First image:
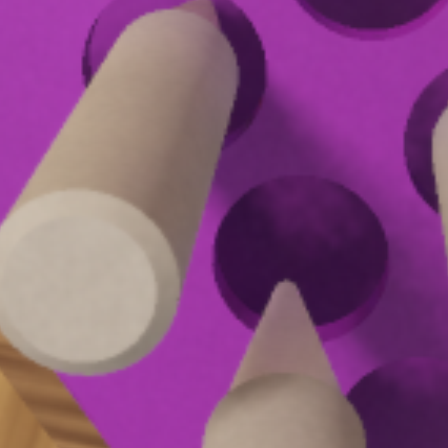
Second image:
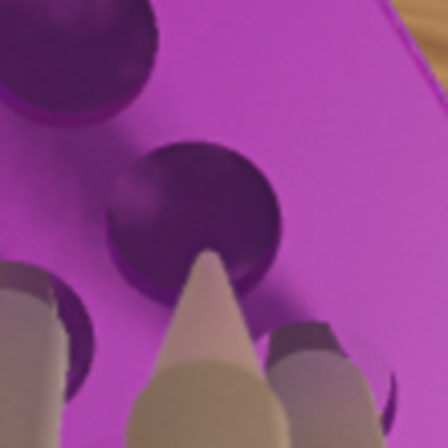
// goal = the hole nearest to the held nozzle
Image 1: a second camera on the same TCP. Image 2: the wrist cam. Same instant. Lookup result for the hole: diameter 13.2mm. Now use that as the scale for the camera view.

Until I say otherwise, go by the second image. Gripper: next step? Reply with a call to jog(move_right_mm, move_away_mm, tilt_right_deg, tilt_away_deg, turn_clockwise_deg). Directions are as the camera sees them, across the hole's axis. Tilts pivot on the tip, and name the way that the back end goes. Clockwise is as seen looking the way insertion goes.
jog(-0.8, -0.1, 2, 0, 0)
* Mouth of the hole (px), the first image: [301, 261]
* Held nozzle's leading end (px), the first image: [286, 292]
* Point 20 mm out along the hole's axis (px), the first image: [293, 343]
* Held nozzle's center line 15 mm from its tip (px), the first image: [285, 358]
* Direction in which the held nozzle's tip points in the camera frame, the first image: [-0.06, -0.36, 0.93]
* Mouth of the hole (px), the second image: [193, 226]
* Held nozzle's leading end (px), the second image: [208, 262]
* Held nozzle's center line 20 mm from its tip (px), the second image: [207, 364]
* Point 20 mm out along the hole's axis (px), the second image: [199, 317]
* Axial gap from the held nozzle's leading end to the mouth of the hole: 8 mm
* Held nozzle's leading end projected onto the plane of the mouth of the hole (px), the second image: [205, 227]
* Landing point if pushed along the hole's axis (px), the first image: [289, 260]
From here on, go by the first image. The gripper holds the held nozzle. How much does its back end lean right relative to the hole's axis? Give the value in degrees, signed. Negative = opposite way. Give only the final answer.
1.6
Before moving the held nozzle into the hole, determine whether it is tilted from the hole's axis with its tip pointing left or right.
Left
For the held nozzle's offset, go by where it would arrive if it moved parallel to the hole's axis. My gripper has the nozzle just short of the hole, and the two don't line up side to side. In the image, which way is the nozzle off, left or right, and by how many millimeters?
Left, 1 mm
